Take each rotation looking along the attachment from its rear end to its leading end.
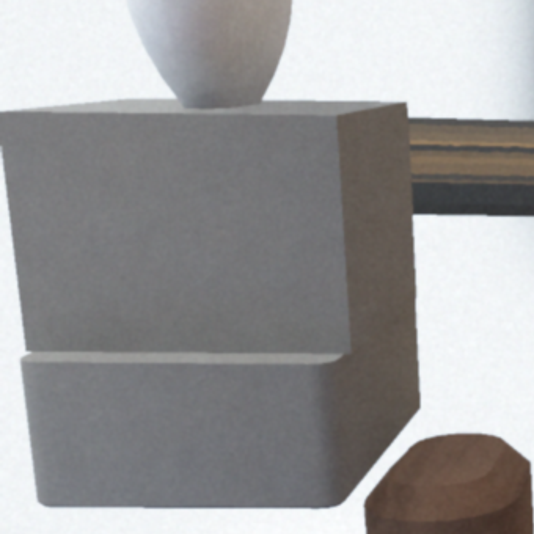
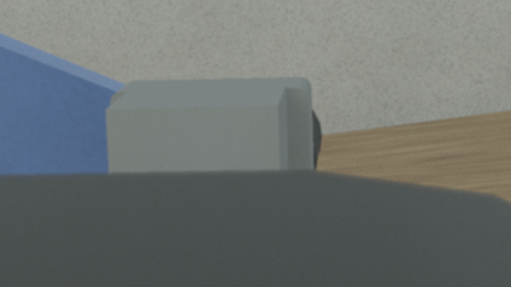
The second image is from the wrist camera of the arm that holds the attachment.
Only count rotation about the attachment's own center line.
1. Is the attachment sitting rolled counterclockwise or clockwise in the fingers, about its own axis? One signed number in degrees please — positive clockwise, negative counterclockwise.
0
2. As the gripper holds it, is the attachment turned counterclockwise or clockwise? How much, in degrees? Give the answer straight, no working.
0 degrees
